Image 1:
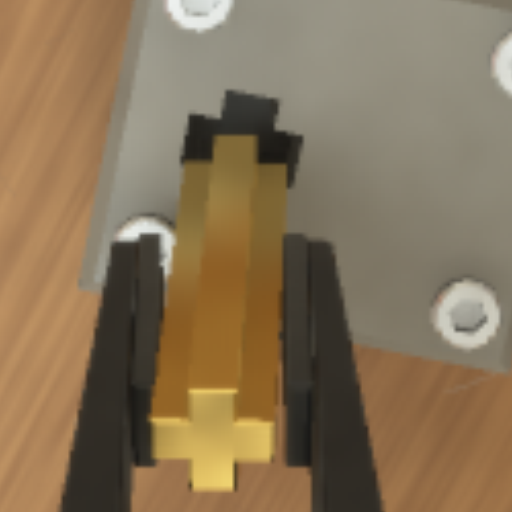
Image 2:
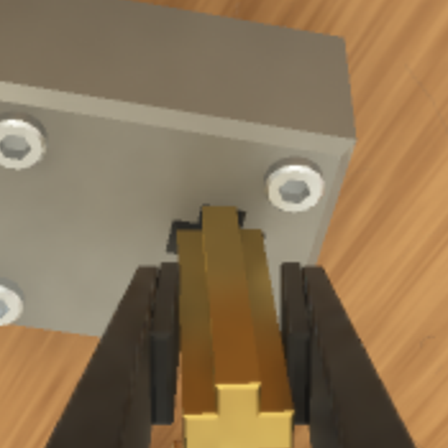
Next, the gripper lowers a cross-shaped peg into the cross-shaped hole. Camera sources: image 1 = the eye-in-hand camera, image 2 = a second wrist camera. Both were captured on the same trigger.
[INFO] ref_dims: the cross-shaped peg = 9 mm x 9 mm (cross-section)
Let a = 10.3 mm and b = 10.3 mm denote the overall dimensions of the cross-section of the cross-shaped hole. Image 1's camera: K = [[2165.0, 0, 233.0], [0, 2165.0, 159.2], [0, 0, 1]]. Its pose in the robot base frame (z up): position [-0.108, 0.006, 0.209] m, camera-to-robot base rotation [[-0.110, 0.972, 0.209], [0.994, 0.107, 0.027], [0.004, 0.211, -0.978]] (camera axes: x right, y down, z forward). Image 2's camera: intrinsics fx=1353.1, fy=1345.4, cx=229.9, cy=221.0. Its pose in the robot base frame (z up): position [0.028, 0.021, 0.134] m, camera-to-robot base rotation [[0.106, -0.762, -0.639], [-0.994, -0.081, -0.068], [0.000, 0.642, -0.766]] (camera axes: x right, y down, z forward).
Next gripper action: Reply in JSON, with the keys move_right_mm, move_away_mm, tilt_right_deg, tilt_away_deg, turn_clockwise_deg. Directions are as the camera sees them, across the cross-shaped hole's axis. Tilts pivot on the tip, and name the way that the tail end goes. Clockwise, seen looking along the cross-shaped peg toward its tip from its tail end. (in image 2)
{"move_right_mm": -0.4, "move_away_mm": 2.0, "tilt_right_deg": -3, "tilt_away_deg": 17, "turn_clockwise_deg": 11}
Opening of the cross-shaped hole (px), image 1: [241, 150]
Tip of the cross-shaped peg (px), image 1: [236, 179]
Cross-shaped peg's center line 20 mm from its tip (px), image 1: [224, 303]
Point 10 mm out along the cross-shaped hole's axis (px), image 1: [242, 175]
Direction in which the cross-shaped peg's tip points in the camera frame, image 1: [0.05, -0.49, 0.87]
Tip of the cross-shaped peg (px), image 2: [219, 244]
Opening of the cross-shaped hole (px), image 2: [215, 243]
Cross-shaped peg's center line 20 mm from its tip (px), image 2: [228, 329]
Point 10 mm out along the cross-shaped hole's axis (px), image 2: [214, 305]
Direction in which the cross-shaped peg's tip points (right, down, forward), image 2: [-0.05, -0.39, 0.92]
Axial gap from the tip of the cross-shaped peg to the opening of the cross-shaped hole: 2.5 mm
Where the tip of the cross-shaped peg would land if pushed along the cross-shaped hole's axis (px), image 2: [219, 229]
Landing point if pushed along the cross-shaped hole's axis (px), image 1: [235, 173]
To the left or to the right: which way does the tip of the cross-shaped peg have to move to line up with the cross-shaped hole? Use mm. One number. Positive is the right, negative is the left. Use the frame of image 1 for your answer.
0.5
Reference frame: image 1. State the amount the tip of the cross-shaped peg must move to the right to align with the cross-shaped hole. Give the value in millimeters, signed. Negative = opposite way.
0.5
